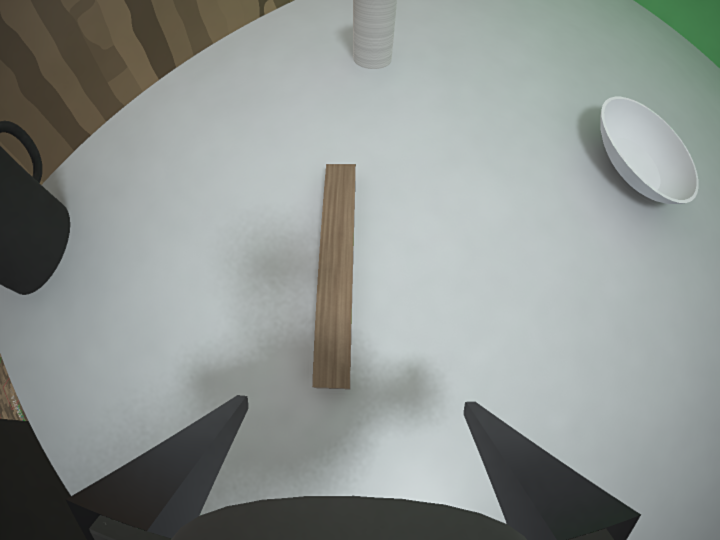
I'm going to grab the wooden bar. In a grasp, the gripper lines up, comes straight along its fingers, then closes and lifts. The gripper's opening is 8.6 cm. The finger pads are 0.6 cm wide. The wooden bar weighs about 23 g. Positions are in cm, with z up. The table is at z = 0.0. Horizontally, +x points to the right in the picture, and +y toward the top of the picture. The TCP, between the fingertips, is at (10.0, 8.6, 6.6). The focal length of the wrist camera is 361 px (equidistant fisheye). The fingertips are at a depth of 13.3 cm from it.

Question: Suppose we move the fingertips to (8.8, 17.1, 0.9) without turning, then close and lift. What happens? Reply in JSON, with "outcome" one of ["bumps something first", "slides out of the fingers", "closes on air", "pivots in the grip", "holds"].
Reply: {"outcome": "holds"}
